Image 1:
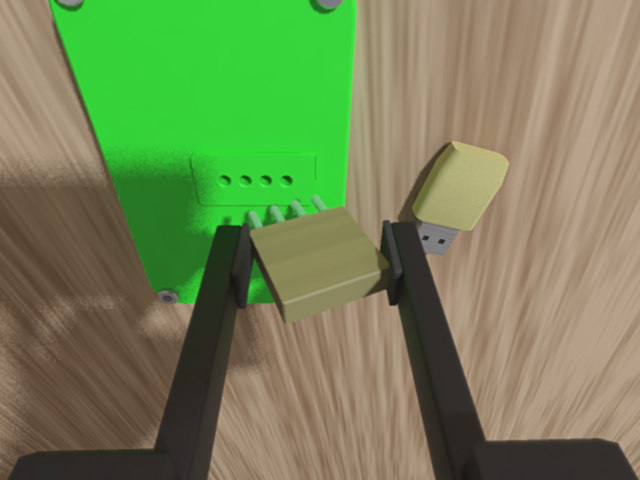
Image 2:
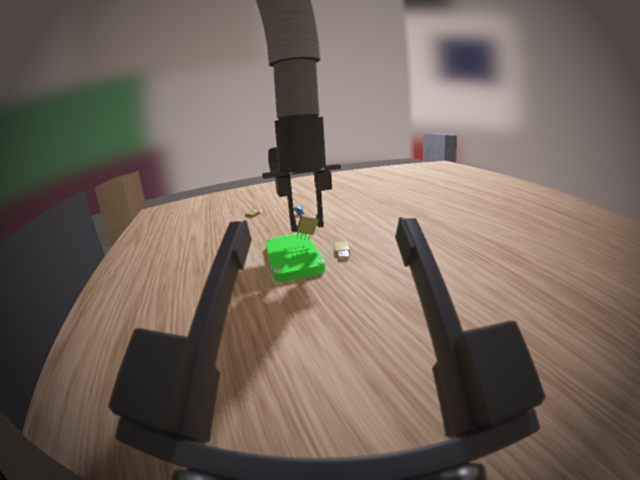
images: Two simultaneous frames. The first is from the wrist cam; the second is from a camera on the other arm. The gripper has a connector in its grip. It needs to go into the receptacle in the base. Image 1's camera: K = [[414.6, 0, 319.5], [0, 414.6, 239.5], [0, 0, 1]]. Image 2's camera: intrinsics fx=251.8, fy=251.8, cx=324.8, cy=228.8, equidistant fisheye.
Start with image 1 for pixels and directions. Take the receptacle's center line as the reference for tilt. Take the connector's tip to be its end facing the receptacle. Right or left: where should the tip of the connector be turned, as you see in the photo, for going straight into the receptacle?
right
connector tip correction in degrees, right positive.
22
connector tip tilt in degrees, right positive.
-22
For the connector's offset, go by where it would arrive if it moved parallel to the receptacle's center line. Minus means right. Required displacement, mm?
7.5 mm
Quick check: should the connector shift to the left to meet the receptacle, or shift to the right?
It should shift to the left.
